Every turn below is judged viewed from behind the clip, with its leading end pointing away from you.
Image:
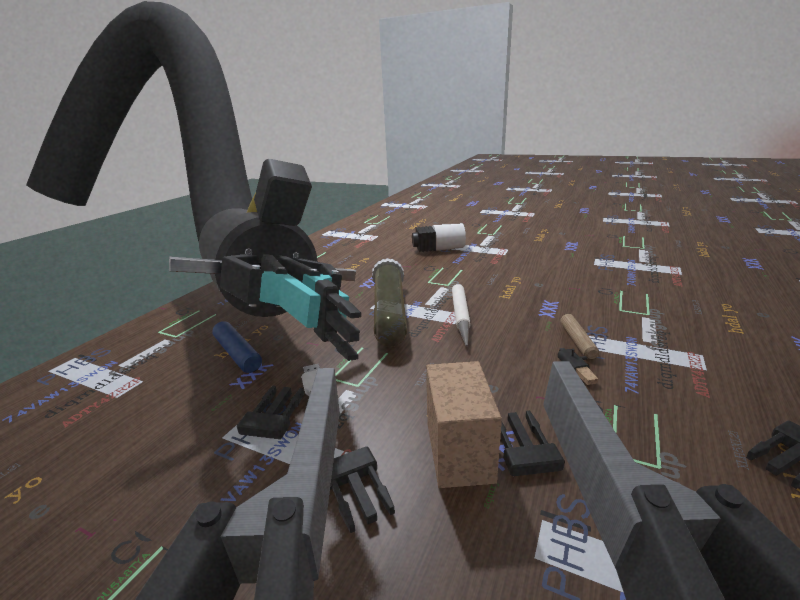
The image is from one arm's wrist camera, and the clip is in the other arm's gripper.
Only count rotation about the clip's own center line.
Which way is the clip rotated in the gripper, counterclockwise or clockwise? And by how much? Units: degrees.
clockwise, 6.4°

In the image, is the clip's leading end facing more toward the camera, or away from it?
toward
